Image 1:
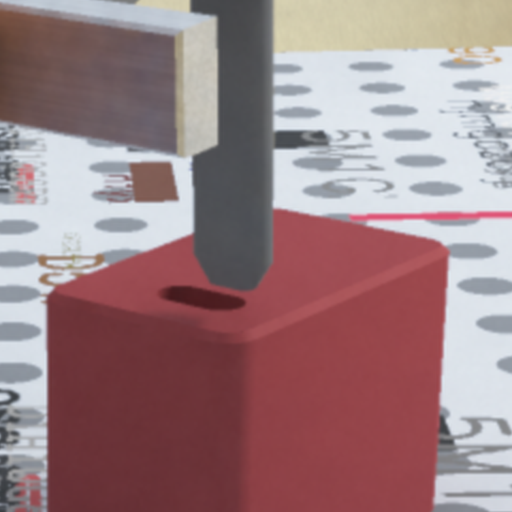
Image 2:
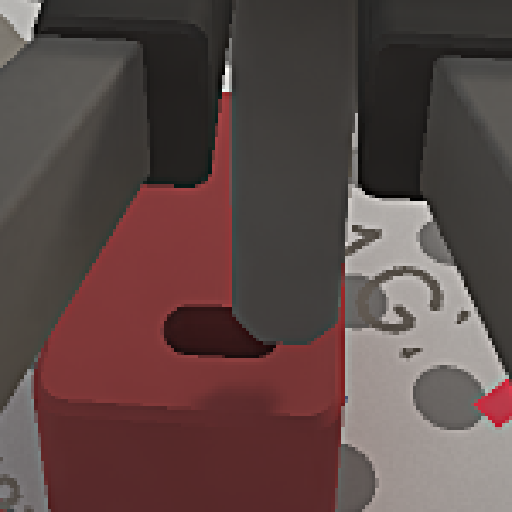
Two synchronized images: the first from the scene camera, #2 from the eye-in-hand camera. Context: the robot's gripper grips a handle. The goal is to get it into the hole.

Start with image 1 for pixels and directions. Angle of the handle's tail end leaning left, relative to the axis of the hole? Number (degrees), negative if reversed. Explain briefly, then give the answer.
Lower end at (233, 284)
30 mm back along its center line: (232, 72)
If it were straight, that would be at (239, 70)
The difference has a component of 7.0 px left
At about 7.58 px/mm, that's 7.0 / 7.58 = 0.9 mm
Its tail end leans asin(0.9 / 30) = 2° that way, so its lower end points right
Answer: 2
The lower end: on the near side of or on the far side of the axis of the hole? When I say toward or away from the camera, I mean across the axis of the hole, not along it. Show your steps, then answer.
Image 1: lower end at (233, 284), hole at (200, 298)
Image 2: lower end at (284, 331), hole at (221, 331)
Let g be the gap along the axis, d the offset away from image 1's camera, and s the offset to the right in image 1
s ≈ 4.5 mm
In image 1 it looks 1.9 mm out along the axis: 0.95 g + 0.31 d = 1.9
In image 2 it looks 7.3 mm across the axis (right is positive): -0.5 d + 0.86 s = 7.3
Solving: g = 4.2 mm, d = -6.9 mm
Answer: near side
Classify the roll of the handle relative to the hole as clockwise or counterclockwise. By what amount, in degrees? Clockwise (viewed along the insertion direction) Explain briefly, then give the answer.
Across its lower end, its midline runs from (212, 279) to (254, 289)
Matched to the hole, that would run from (212, 279) to (254, 289)
So it's rolled about 0°
Answer: 0°
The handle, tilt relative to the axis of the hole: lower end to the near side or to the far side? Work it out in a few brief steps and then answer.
If it were straight, the handle would be seen about 72° from end-on
It's seen about 70° from end-on
Its tail end leans 72 - 70 = 2° to the near side, so its lower end points to the far side
Answer: far side
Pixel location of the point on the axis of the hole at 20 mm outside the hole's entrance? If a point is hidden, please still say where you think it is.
(203, 160)
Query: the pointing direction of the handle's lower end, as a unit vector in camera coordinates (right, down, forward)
[0.08, 0.90, 0.44]
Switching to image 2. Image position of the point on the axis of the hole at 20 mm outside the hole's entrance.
(220, 209)
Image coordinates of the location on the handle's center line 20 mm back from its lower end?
(289, 212)
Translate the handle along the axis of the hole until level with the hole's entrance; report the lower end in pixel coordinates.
(284, 355)
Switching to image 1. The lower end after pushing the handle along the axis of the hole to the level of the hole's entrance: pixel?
(232, 313)
